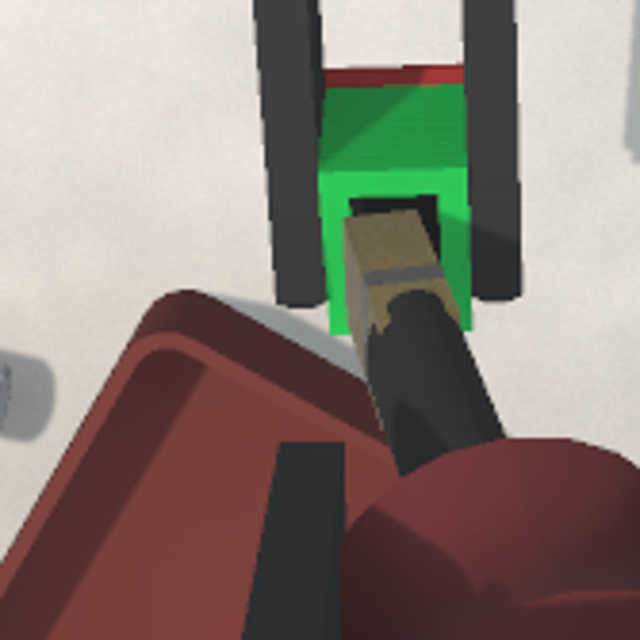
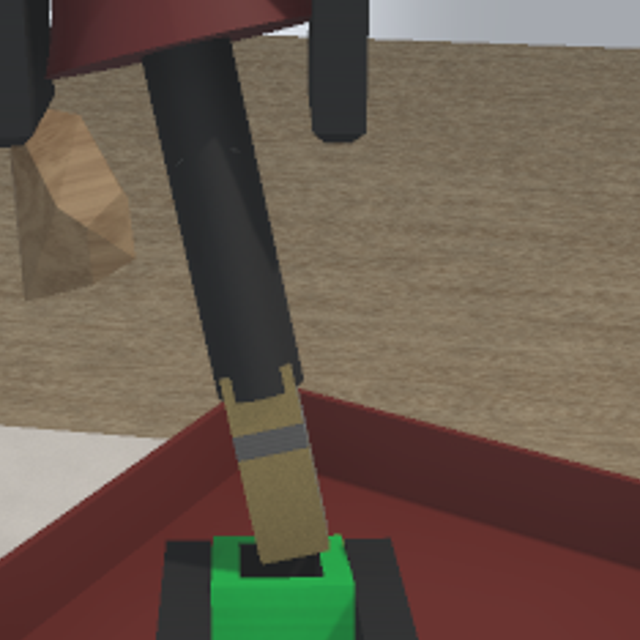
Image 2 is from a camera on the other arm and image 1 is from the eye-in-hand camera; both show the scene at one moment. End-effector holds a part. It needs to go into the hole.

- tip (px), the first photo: (380, 263)
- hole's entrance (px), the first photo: (396, 253)
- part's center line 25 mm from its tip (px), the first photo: (425, 384)
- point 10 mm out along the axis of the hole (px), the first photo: (395, 301)
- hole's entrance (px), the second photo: (279, 559)
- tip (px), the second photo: (295, 541)
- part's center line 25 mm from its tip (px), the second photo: (250, 342)
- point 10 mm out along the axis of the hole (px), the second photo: (279, 479)
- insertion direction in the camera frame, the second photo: [0.01, 0.99, 0.17]
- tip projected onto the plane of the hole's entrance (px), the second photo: (295, 559)
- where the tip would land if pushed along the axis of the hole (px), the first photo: (380, 253)

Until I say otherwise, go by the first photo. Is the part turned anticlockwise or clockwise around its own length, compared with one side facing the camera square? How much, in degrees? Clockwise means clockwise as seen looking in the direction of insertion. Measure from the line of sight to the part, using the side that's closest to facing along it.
16° clockwise

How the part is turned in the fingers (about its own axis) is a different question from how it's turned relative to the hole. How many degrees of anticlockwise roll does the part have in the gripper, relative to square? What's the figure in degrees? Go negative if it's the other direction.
0

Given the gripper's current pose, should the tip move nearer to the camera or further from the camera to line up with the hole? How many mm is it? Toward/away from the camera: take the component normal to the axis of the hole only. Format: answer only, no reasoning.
0.0 mm

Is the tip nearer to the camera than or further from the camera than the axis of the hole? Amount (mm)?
0.0 mm

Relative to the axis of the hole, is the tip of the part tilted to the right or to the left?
left

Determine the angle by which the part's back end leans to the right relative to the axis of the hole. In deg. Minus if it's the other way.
+12

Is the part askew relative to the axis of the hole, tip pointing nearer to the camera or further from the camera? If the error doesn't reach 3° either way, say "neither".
neither

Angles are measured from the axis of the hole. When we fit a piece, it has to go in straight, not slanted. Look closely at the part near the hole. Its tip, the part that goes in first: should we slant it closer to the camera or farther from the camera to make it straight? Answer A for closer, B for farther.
A
